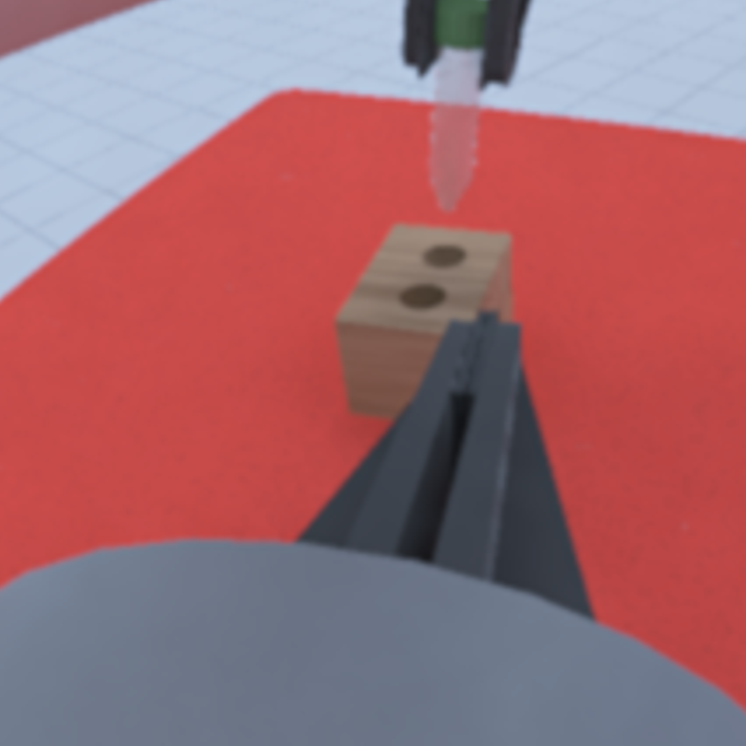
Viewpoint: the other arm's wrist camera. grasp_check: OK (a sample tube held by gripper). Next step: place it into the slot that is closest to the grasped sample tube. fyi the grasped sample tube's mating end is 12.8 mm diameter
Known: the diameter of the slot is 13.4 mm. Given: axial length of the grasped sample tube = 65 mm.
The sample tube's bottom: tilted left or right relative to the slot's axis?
left
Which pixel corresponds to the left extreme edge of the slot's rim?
[422, 257]
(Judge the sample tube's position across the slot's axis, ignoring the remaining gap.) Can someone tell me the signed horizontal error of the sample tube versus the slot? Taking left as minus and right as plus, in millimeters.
+1.9 mm
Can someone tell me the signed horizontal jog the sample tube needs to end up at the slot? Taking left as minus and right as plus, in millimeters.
-1.9 mm
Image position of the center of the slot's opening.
[444, 255]
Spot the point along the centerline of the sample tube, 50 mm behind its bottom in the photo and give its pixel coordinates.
[461, 52]
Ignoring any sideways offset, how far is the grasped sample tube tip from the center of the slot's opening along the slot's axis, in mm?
12.8 mm
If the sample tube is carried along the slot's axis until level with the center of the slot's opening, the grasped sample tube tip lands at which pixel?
[450, 246]
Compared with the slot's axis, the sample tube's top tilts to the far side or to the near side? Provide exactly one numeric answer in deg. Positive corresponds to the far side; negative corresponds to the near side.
-4
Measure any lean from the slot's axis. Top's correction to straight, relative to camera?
4° away from the camera.
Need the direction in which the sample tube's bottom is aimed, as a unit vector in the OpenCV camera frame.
[-0.14, 0.82, 0.56]
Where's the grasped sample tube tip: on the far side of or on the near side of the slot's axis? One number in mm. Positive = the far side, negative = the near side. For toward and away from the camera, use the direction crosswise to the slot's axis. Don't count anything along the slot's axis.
5.5
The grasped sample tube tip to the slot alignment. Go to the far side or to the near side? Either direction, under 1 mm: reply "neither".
near side
